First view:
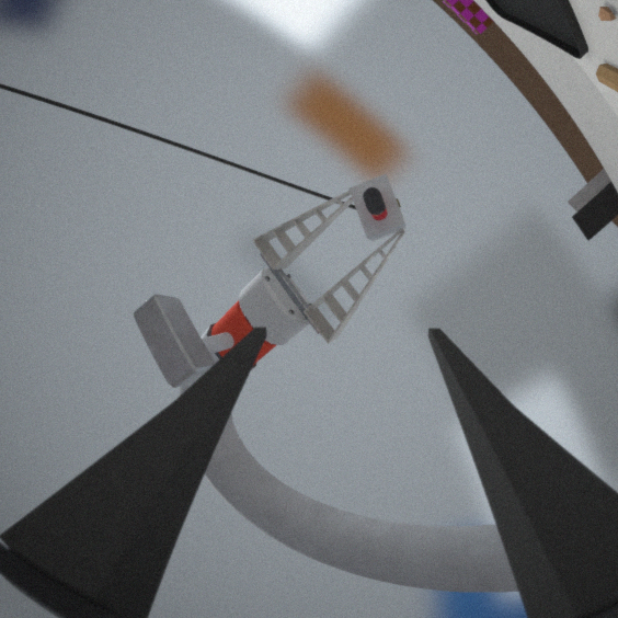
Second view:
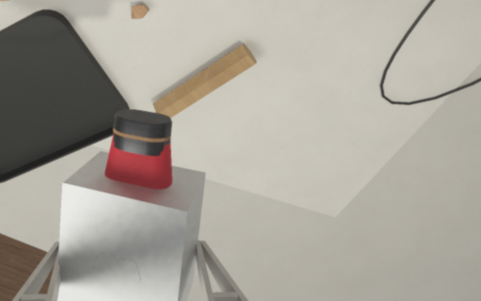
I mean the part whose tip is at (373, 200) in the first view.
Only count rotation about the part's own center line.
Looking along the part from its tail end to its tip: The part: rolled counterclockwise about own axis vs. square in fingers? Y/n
Yes
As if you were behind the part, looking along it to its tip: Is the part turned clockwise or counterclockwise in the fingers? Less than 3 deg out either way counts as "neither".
Counterclockwise
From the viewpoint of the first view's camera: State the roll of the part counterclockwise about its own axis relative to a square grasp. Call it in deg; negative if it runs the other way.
-19.3
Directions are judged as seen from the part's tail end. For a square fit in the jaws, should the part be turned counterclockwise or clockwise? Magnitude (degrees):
Clockwise, 19.3 deg
